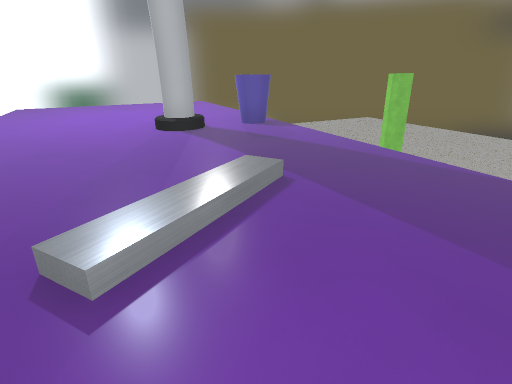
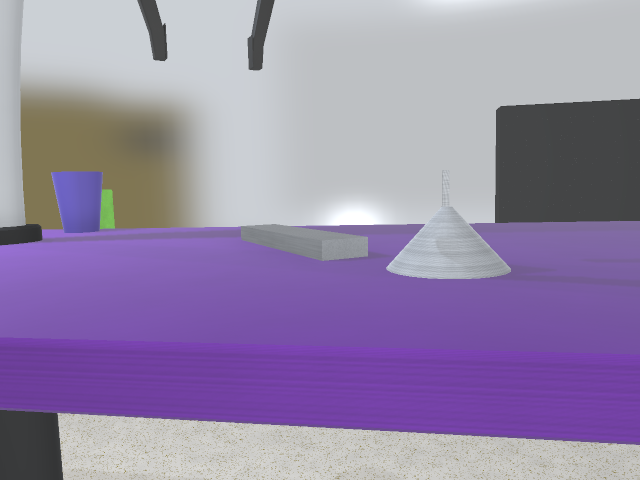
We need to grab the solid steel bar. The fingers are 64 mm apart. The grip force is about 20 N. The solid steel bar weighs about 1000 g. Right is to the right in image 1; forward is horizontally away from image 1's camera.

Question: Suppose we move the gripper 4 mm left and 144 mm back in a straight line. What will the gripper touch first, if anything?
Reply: Nothing
